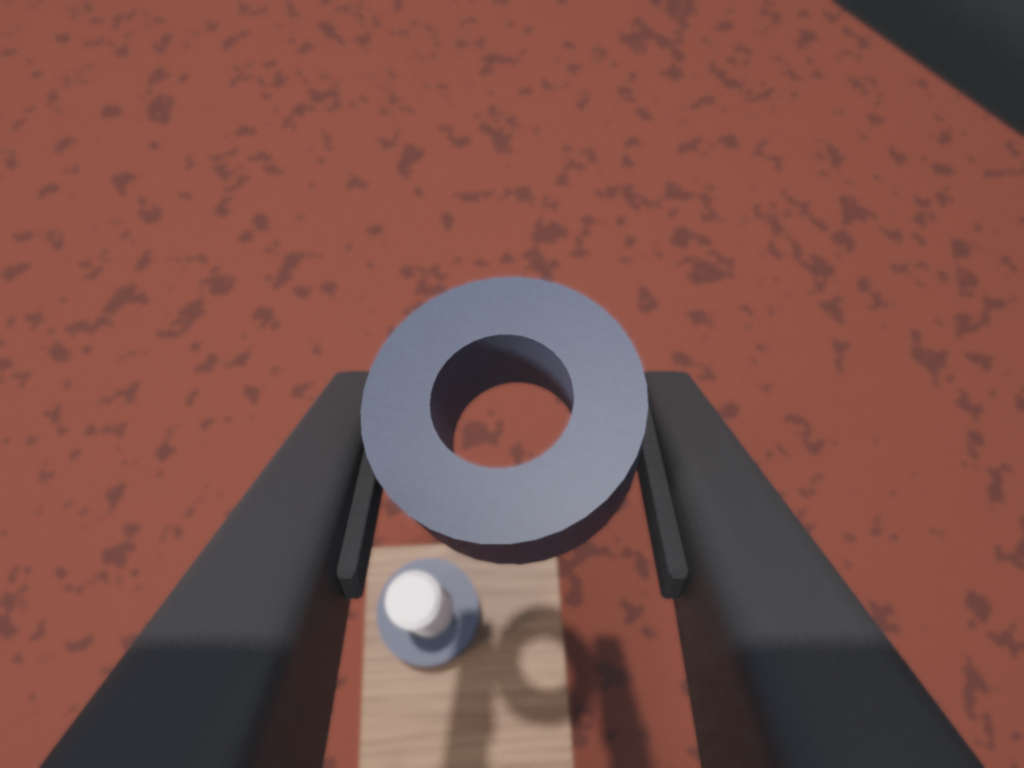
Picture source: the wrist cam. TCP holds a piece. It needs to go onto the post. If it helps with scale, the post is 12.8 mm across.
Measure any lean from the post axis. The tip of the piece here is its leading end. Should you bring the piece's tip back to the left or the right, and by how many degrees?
The left, 7°
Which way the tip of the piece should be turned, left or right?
It should be turned to the left.
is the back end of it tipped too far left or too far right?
left
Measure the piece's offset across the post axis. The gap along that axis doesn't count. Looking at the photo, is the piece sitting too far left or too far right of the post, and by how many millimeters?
Too far right, 23 mm
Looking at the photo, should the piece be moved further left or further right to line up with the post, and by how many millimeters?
Further left, 23 mm
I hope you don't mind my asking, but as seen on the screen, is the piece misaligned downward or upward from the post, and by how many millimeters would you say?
Upward, 8 mm
